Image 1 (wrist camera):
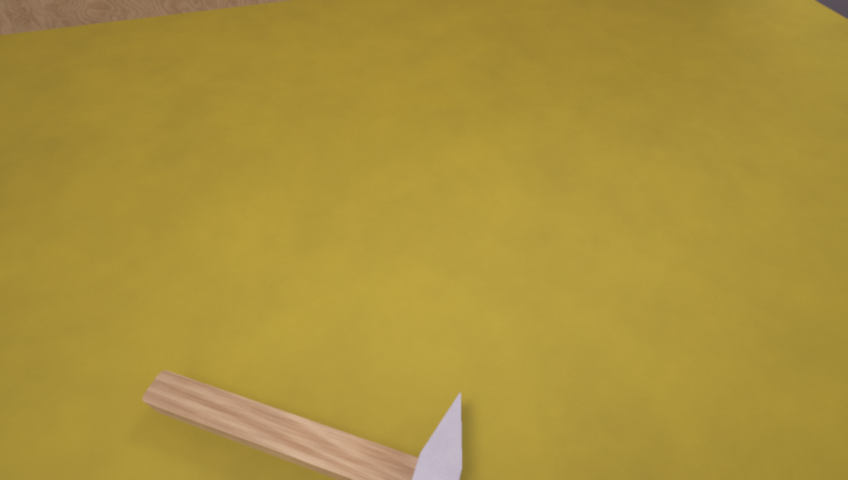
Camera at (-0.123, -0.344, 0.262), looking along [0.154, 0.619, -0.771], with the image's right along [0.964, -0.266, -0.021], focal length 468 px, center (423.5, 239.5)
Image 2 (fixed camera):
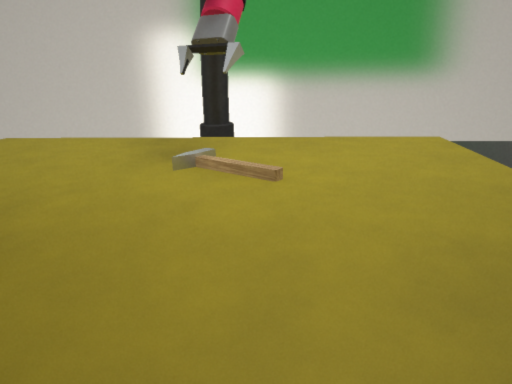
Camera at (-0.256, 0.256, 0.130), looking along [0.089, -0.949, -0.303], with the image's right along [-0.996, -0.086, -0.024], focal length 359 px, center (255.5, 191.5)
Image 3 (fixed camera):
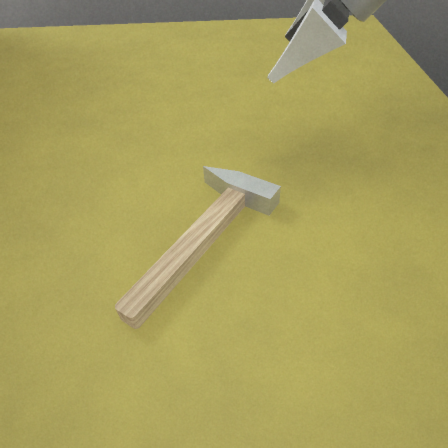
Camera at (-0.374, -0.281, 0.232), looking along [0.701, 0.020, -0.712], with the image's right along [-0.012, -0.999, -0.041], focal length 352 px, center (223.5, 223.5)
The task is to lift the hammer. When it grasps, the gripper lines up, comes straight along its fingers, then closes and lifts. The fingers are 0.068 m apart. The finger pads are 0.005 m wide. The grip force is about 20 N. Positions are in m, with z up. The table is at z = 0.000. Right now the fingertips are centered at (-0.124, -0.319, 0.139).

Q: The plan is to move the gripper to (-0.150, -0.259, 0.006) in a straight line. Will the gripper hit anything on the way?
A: Yes.
